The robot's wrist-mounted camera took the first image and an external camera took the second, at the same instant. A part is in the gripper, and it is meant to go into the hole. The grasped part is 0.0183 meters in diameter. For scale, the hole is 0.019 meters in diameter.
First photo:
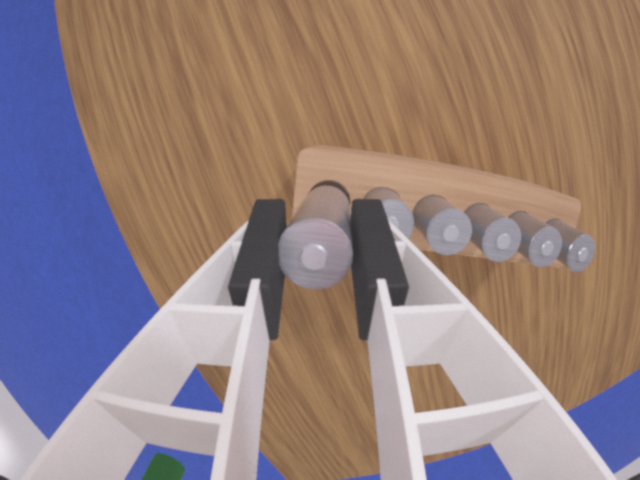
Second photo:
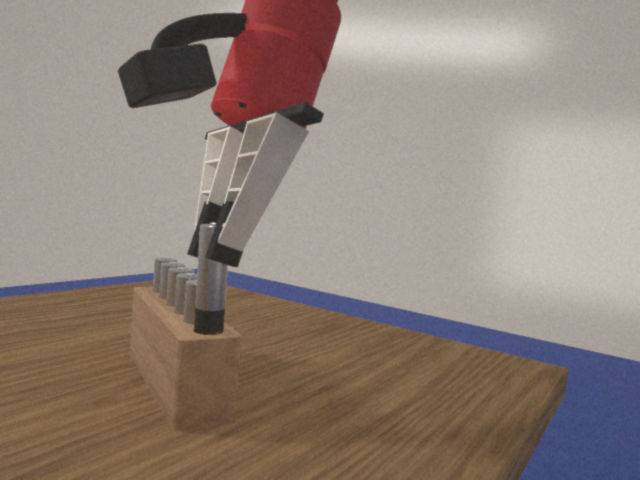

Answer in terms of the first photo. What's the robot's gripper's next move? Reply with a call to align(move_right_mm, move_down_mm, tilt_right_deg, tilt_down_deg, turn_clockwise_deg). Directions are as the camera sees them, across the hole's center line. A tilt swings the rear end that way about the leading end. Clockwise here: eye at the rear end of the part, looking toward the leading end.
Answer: align(0.2, -0.1, 0, 0, 0)
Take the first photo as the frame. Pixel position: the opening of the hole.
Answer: (328, 201)
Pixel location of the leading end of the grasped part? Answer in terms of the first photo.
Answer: (328, 201)
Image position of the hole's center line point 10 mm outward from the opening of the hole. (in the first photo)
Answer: (327, 205)
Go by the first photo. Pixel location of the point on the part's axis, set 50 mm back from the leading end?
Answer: (319, 236)
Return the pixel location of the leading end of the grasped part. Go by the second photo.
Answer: (208, 328)
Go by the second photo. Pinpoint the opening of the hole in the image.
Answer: (208, 330)
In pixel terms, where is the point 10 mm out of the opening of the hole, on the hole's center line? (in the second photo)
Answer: (209, 315)
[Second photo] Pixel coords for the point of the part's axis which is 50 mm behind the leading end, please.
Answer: (213, 249)
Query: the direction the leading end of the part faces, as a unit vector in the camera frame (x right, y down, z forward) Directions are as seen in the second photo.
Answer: [-0.08, 0.99, 0.11]
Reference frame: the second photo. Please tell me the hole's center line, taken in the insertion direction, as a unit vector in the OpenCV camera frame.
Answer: [-0.09, 0.99, 0.11]
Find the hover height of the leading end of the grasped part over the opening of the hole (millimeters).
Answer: 1 mm
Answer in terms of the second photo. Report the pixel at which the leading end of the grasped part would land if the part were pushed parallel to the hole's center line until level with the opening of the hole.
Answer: (208, 330)
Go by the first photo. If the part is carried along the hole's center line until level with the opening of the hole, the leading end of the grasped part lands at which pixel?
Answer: (328, 201)
